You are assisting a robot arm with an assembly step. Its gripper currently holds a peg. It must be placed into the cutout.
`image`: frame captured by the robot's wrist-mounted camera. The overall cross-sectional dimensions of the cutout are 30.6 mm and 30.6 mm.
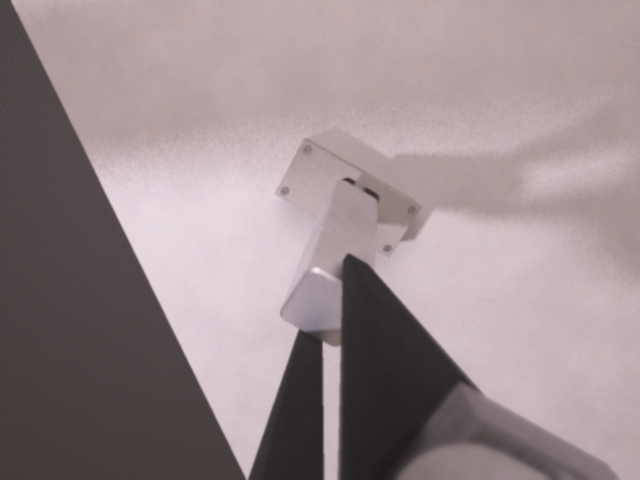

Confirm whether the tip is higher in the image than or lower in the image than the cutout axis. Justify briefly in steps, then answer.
Tip at (348, 207), cutout at (352, 204)
Gap along the axis ≈ 25.2 mm
Pushed straight in, it lands at (346, 201)
Its miss has a component of 3.3 px up in the image
Scale that way ≈ 1.4 px/mm
Offset = 3.3 / 1.4 = 2.4 mm
So: higher

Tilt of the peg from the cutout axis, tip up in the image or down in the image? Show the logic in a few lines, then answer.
Tip at (348, 207)
50 mm back along its center line: (340, 242)
If it were straight, that would be at (352, 226)
The difference has a component of 17.4 px down in the image
At about 1.85 px/mm, that's 17.4 / 1.85 = 9.4 mm
Its tail end leans asin(9.4 / 50) = 11° that way, so its tip points up in the image
So: up

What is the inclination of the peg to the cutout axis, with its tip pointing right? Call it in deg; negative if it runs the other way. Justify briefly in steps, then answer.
Tip at (348, 207)
50 mm back along its center line: (340, 242)
If it were straight, that would be at (352, 226)
The difference has a component of 11.4 px left
At about 1.91 px/mm, that's 11.4 / 1.91 = 6.0 mm
Its tail end leans asin(6.0 / 50) = 7° that way, so its tip points right
So: +7

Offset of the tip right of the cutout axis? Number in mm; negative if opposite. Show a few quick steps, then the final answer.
Tip at (348, 207), cutout at (352, 204)
Gap along the axis ≈ 25.2 mm
Pushed straight in, it lands at (346, 201)
Its miss has a component of 5.9 px left
Scale that way ≈ 1.42 px/mm
Offset = 5.9 / 1.42 = 4.2 mm
So: -4.2
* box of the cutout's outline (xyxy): [322, 174, 382, 233]
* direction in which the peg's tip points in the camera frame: [0.15, -0.43, 0.89]
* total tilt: 13°
